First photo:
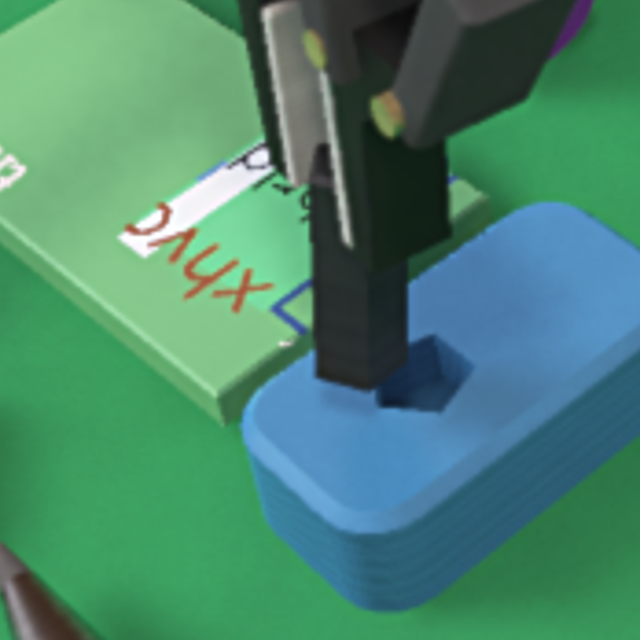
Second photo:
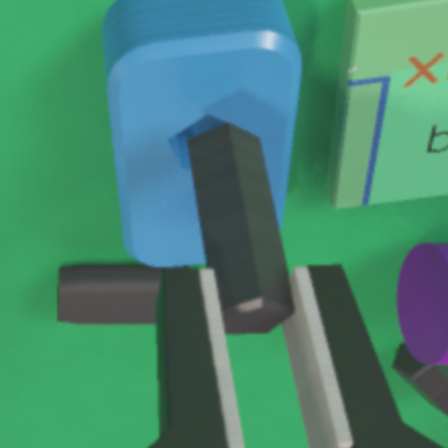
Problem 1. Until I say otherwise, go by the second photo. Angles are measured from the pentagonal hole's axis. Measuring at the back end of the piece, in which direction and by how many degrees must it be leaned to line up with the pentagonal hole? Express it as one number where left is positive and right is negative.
-2°
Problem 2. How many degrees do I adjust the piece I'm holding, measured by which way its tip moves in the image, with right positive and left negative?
-2°
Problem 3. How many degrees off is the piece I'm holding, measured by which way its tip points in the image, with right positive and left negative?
2°
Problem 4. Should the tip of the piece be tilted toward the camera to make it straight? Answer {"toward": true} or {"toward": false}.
{"toward": false}
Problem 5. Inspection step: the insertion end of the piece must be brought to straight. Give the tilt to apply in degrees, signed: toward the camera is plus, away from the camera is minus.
-9°
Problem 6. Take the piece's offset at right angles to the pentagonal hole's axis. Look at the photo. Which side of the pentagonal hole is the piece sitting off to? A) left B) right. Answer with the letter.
B
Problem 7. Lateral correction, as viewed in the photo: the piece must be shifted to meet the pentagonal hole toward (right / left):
Left
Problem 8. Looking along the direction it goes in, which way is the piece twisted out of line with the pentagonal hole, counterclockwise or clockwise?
It's twisted 8° clockwise out of line.
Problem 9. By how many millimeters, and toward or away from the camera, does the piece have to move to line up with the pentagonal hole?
8.1 mm away from the camera.
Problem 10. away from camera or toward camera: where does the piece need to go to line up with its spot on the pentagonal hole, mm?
away from camera, 8.1 mm
